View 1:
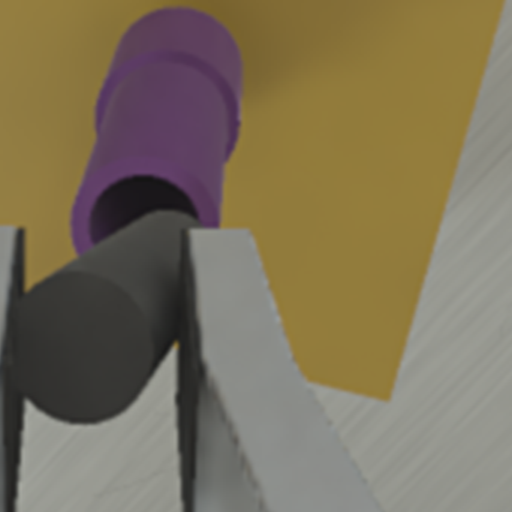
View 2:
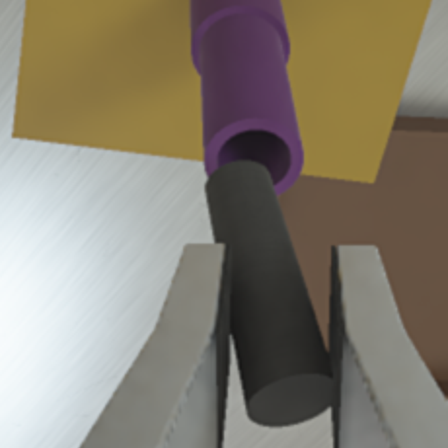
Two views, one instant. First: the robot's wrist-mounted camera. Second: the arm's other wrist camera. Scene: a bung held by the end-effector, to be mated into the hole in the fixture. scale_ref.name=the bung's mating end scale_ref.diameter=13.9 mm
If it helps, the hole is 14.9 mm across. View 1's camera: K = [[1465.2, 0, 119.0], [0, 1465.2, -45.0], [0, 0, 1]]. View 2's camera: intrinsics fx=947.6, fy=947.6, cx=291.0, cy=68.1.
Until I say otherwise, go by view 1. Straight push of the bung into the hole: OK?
No. Tilt the bung's back end 9 degrees right and 11 degrees to the far side, pivoting on its leading end. Shift the bung 3.8 mm left. Then slide it straight in.

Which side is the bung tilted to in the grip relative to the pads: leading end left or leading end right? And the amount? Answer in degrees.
right, 13 degrees

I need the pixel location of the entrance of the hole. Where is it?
[144, 227]

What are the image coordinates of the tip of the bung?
[168, 260]

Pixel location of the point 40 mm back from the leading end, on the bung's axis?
[92, 334]

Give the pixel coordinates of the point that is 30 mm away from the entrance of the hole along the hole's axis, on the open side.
[123, 327]

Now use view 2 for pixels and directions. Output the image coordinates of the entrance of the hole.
[254, 161]

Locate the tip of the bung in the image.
[237, 184]

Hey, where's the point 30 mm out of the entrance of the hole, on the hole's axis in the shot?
[266, 261]

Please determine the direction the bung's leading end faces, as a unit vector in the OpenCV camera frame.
[-0.23, -0.64, 0.73]

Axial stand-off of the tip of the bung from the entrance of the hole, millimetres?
8.5 mm

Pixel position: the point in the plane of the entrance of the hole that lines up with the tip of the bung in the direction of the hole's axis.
[235, 158]

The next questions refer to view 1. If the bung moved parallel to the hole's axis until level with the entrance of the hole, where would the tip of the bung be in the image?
[172, 234]

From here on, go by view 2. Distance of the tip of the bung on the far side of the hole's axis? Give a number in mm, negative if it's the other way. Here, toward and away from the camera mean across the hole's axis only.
-1.1
